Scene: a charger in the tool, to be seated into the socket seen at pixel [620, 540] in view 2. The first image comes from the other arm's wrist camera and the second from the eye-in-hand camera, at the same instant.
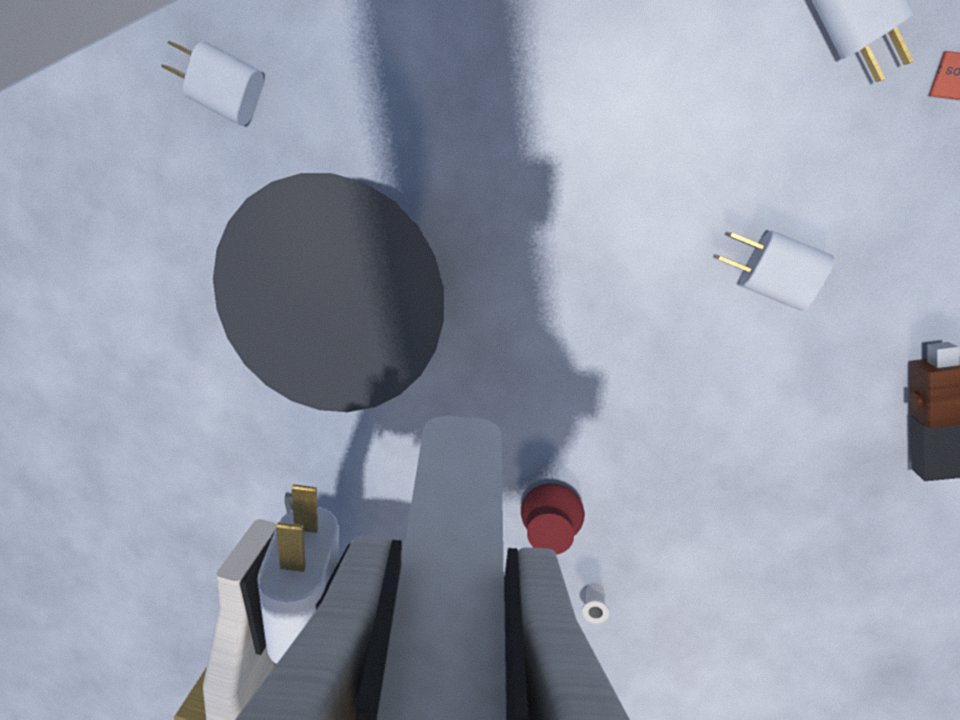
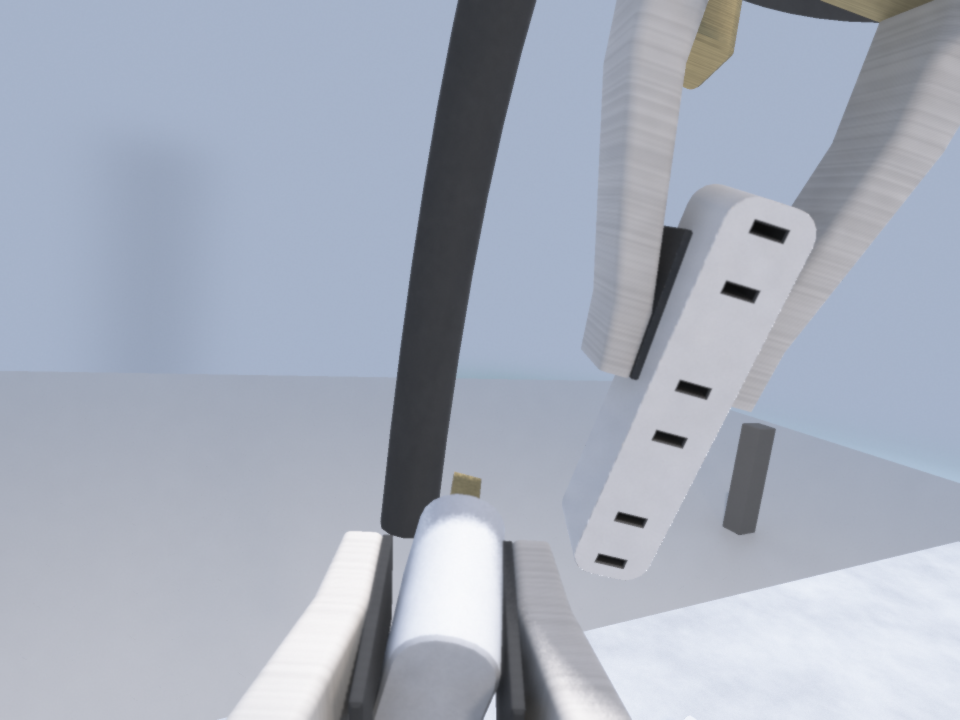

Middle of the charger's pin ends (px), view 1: [297, 505]
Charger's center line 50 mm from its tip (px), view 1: [304, 615]
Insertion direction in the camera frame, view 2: [-0.02, -0.38, 0.92]
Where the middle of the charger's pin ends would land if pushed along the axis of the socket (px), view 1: [296, 502]

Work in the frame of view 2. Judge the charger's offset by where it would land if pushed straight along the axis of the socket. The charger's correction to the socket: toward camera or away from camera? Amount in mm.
Away from camera, 20.1 mm.
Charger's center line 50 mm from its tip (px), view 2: [432, 700]

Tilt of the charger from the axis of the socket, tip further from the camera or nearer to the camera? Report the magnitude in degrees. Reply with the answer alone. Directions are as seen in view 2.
Nearer, 2°
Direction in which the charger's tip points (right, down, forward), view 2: [0.06, -0.43, 0.90]
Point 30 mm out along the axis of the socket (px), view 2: [656, 641]

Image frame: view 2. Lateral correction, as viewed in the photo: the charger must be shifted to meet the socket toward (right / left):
Right

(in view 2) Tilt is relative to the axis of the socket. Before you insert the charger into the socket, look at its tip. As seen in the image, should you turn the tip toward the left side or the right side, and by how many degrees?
The left side, 5 degrees

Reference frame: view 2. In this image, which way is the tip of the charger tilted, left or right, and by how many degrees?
Right, 5 degrees
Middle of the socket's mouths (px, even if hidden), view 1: [456, 508]

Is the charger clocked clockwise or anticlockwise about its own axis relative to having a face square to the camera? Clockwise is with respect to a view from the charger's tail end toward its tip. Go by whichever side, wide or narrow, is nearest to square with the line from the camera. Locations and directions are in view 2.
Clockwise
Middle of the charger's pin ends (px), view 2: [460, 498]

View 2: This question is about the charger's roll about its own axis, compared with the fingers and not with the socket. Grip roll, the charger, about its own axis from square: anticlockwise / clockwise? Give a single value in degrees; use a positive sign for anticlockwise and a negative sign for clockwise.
-12
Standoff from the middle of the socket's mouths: 0.9 mm
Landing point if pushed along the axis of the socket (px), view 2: [460, 496]

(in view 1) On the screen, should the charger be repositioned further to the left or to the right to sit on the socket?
It should be repositioned further to the right.

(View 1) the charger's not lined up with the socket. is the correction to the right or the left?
to the right
